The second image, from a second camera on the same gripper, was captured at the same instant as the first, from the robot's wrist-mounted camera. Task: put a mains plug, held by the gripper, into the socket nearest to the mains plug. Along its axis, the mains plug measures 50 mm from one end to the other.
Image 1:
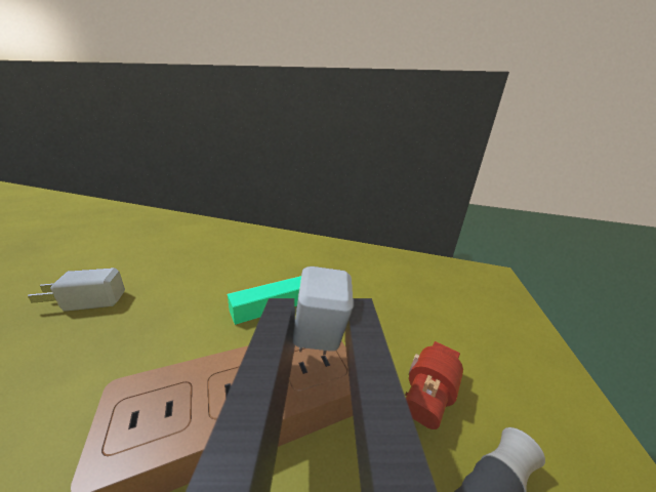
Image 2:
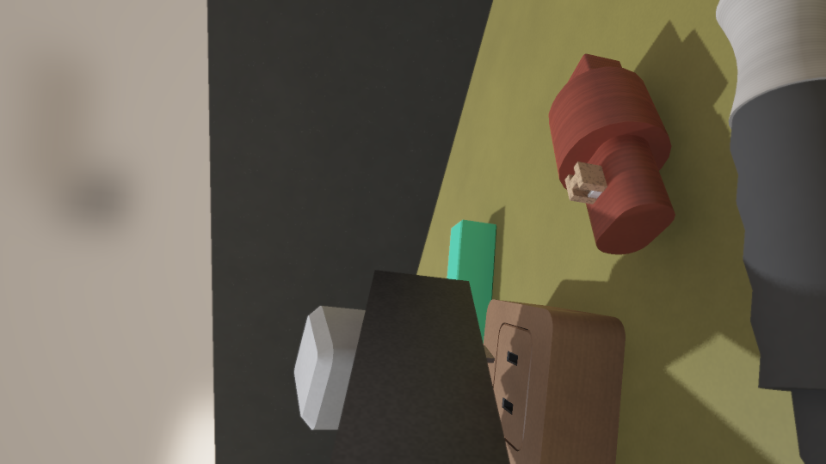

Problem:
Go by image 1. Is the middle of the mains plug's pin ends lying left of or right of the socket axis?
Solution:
left
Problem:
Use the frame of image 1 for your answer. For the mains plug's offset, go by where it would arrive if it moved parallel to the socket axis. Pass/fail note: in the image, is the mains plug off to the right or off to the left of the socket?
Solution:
Off to the left
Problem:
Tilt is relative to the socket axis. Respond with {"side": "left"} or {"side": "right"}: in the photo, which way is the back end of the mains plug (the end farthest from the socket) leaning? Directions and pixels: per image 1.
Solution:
{"side": "right"}
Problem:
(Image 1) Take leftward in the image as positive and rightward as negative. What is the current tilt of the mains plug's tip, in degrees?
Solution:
6°
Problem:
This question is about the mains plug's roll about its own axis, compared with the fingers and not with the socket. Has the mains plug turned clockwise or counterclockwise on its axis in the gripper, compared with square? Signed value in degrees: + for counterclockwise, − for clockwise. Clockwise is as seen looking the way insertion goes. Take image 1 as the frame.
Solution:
-2
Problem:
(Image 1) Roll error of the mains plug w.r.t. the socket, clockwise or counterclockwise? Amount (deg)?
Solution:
clockwise, 24°
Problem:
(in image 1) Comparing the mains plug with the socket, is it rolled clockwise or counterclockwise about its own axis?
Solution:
clockwise
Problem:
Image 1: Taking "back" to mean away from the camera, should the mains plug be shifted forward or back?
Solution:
forward
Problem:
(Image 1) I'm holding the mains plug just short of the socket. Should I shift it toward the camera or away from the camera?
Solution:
I should shift it toward the camera.
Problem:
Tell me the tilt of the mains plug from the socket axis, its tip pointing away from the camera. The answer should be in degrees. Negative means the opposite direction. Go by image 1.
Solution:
12
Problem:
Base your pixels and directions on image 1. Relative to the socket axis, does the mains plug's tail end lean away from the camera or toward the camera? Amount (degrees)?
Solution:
toward, 12°
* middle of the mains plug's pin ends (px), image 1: (312, 348)
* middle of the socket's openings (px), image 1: (314, 364)
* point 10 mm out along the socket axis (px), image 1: (315, 350)
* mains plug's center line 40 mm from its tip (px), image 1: (324, 298)
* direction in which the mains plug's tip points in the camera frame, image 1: [-0.16, 0.79, 0.60]
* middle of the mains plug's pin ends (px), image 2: (482, 373)
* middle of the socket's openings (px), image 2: (509, 381)
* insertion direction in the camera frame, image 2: [0.97, 0.14, 0.18]
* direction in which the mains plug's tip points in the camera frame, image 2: [0.90, 0.16, 0.39]
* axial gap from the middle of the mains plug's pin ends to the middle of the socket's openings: 6 mm
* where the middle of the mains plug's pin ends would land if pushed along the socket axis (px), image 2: (503, 375)
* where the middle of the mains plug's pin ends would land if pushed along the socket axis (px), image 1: (312, 356)
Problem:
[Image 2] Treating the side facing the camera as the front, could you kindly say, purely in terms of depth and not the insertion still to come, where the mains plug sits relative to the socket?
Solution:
Behind it
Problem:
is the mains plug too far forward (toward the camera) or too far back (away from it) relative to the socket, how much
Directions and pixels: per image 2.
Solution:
too far back, 5 mm
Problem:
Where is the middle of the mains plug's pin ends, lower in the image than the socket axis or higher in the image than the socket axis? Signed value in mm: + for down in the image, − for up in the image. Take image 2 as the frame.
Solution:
-2
